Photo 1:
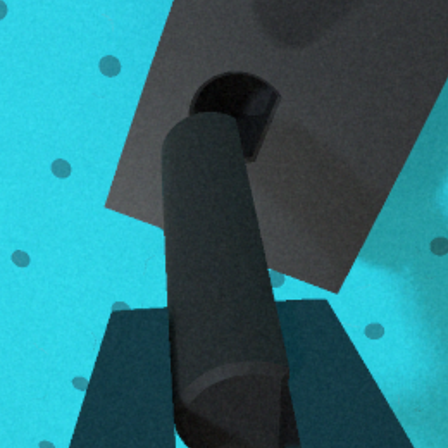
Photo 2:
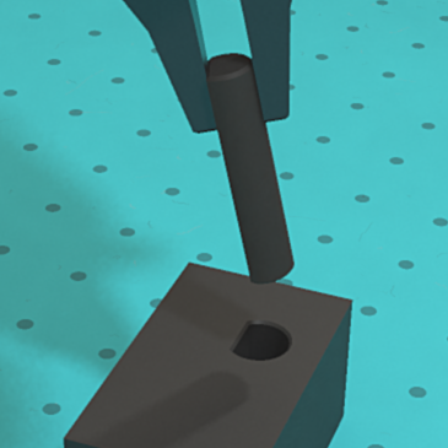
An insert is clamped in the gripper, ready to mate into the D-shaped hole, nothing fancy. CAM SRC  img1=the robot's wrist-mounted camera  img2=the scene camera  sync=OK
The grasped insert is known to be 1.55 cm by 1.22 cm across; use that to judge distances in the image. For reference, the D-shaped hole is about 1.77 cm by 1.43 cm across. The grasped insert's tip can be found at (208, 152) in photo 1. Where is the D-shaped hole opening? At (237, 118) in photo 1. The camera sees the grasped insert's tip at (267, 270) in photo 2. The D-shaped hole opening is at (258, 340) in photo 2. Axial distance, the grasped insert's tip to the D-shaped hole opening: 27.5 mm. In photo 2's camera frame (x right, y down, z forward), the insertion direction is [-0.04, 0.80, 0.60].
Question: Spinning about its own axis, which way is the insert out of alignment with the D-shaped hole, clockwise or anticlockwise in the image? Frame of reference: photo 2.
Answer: It's out anticlockwise.
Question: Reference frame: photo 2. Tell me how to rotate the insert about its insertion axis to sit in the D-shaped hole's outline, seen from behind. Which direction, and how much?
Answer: Clockwise, 19.8 degrees
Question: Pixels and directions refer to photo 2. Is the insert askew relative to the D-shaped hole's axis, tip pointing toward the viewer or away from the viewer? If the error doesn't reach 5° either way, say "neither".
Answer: neither
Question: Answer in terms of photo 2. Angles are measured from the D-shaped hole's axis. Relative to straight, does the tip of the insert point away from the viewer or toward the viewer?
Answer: toward
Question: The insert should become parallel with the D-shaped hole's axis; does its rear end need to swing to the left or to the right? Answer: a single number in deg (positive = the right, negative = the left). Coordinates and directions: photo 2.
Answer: 12.1
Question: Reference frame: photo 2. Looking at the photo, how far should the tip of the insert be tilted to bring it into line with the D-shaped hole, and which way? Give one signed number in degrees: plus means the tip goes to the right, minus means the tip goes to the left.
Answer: -12.1°
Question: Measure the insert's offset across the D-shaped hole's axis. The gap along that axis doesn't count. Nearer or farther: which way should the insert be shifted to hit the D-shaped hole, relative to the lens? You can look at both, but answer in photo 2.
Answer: Farther
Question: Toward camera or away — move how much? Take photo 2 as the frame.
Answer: 4 mm away from the camera.
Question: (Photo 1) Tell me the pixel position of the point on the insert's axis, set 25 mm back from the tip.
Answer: (219, 234)
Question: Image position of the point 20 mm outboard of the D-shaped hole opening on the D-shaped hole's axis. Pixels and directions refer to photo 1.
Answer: (224, 159)
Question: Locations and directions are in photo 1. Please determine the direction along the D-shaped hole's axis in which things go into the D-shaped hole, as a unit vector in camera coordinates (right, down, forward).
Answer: [0.10, -0.55, 0.83]
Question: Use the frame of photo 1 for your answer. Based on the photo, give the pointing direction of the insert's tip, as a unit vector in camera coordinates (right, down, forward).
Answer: [-0.11, -0.61, 0.79]
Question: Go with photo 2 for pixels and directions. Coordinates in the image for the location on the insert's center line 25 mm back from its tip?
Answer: (250, 191)
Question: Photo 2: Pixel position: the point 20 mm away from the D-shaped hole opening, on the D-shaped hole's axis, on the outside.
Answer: (260, 283)
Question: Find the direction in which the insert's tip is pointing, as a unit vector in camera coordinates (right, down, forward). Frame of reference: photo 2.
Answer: [0.17, 0.82, 0.55]
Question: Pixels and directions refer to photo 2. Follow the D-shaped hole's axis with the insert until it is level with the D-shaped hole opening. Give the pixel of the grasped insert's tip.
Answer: (264, 349)
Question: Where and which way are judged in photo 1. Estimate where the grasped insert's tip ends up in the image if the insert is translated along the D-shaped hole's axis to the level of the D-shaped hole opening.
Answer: (229, 96)
